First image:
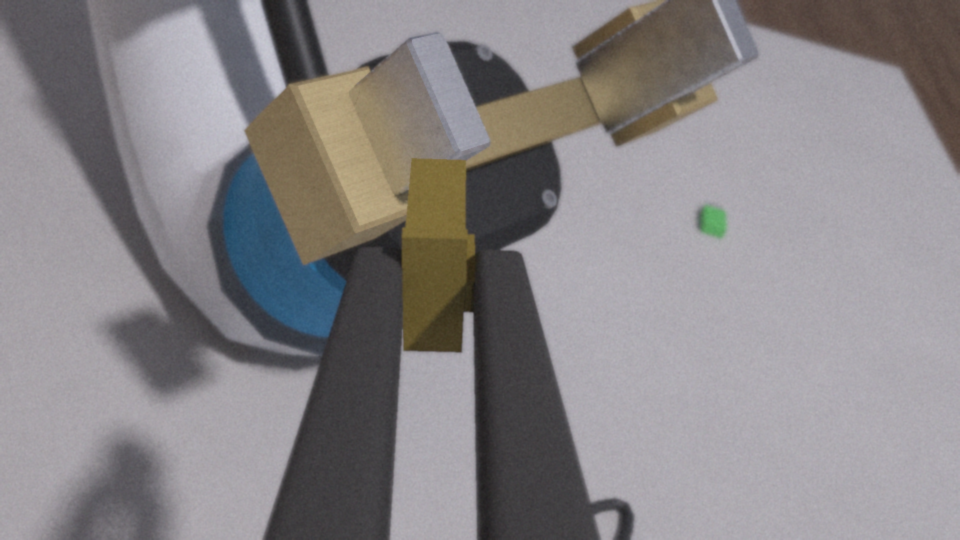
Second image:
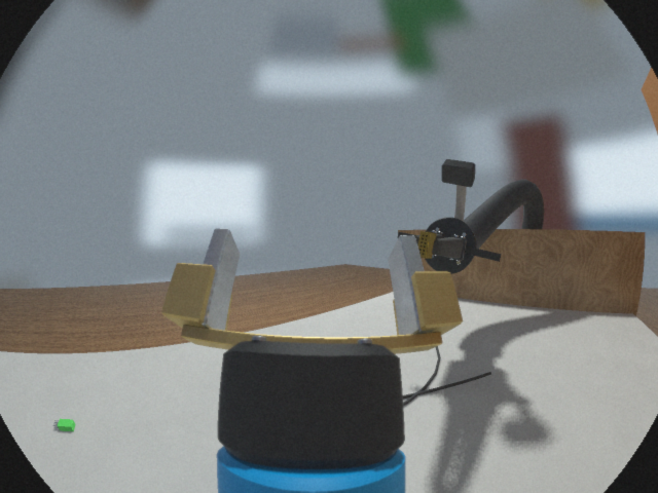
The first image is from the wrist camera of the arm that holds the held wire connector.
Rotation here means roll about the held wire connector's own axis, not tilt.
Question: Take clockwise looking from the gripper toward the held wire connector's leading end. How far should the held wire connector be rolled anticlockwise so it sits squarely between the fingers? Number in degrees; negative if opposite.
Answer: 0

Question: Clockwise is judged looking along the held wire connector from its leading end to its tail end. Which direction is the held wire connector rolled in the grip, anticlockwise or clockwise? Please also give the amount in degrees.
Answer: 0°

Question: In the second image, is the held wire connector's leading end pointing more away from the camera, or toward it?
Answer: Toward
